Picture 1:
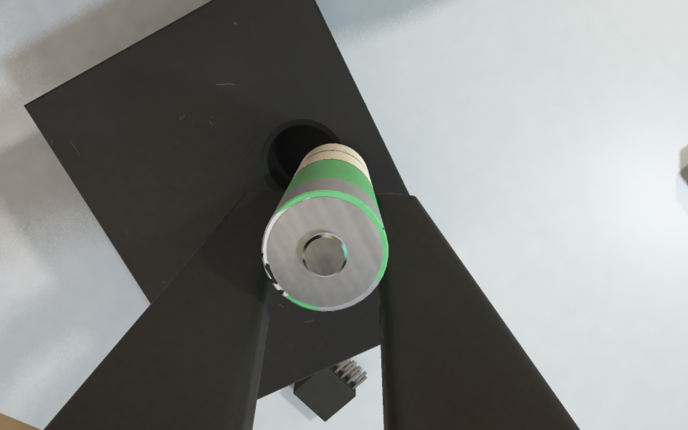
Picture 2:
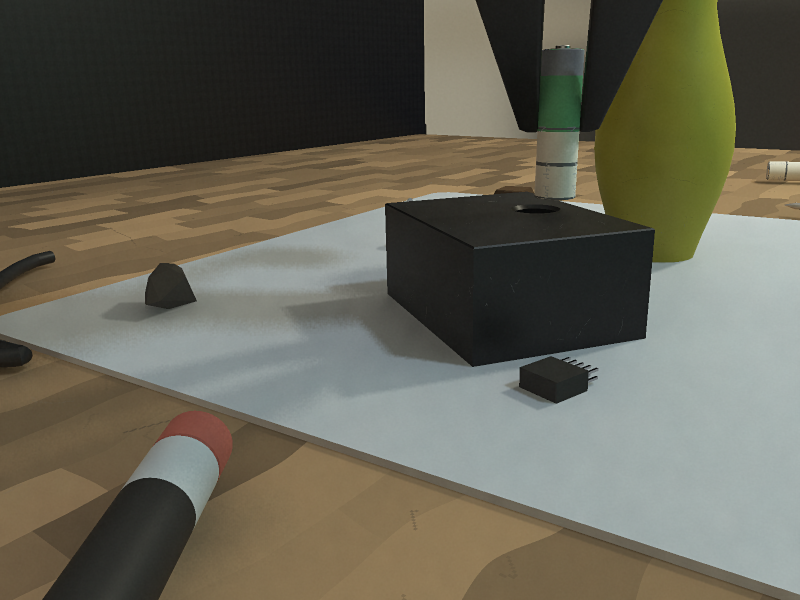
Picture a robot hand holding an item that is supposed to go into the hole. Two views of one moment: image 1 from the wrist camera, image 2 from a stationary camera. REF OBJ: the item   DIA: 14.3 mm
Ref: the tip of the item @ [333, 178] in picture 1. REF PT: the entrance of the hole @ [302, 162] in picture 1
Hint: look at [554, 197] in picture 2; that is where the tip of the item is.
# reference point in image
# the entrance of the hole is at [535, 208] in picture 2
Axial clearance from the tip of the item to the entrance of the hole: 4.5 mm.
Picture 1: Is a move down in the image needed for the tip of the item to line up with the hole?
No
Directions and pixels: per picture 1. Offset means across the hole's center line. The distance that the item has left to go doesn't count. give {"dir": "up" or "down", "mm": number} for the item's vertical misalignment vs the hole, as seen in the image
{"dir": "down", "mm": 3}
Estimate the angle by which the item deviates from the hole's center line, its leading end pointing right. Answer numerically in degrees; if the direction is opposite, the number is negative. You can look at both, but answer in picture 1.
-1
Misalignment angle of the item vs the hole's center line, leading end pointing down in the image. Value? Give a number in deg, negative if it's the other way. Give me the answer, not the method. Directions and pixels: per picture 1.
1
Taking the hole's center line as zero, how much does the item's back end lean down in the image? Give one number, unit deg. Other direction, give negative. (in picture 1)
-1
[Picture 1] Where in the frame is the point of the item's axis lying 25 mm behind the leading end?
[330, 205]
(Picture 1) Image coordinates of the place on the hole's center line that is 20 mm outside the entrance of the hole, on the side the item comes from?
[292, 181]
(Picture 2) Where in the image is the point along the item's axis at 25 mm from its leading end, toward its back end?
[558, 125]
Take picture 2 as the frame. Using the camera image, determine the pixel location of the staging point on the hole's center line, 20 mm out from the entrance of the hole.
[537, 152]
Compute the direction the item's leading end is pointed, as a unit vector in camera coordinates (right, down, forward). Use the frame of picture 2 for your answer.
[0.00, 0.96, 0.28]
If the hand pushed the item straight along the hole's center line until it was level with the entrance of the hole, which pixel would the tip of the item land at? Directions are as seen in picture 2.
[554, 210]
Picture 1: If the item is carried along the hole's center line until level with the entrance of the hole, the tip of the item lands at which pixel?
[333, 174]
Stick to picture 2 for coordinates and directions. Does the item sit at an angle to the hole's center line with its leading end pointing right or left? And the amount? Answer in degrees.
1° left
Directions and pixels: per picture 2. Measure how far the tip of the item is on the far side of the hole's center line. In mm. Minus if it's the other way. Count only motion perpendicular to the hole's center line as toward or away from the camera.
-2
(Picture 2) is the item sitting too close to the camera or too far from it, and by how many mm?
too close to the camera, 2 mm
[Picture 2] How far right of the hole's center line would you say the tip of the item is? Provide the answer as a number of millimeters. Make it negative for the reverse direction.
7
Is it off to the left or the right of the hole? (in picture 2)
right
